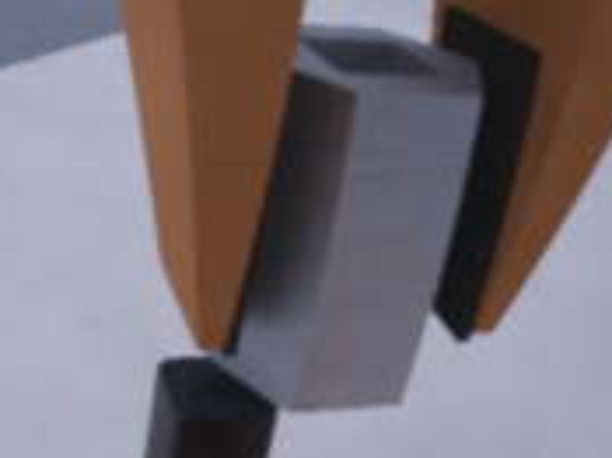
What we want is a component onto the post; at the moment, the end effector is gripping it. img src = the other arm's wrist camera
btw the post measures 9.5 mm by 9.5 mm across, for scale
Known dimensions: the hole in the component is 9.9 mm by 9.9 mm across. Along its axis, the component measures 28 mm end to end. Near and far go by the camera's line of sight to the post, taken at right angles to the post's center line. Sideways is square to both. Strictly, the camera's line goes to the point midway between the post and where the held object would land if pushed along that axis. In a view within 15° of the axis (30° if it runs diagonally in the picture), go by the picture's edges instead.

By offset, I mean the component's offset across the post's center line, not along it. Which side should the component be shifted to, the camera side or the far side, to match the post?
The camera side, 4.4 mm.

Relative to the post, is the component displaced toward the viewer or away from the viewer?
Away from the viewer

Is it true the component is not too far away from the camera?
No

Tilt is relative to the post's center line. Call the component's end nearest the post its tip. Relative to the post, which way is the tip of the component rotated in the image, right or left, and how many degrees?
Left, 2 degrees

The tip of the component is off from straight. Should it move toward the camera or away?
toward

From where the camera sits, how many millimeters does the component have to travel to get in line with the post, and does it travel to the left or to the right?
8.0 mm, to the left

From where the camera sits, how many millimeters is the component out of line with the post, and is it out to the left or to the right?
8.0 mm, to the right
